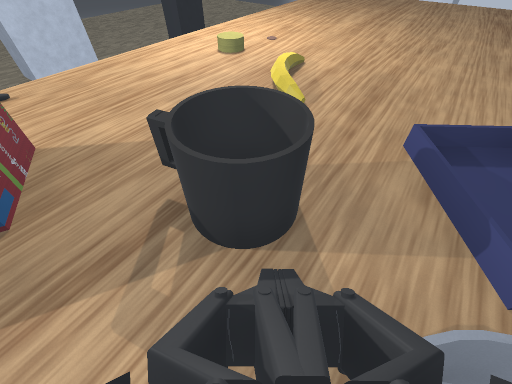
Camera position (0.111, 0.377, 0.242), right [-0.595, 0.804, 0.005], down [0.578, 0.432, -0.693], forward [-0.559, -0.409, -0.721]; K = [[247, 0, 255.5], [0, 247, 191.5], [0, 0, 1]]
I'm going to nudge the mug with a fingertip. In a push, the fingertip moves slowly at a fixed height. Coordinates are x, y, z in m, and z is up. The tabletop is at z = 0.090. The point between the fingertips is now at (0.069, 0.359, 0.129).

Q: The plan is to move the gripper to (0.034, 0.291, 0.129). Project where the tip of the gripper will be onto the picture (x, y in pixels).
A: (218, 186)

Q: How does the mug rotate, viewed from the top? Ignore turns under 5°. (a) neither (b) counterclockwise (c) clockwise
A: c

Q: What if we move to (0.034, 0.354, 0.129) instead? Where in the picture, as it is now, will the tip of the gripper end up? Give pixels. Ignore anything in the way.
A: (304, 235)

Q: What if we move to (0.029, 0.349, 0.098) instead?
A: (295, 253)

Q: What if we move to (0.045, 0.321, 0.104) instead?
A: (245, 243)

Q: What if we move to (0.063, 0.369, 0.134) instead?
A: (303, 290)
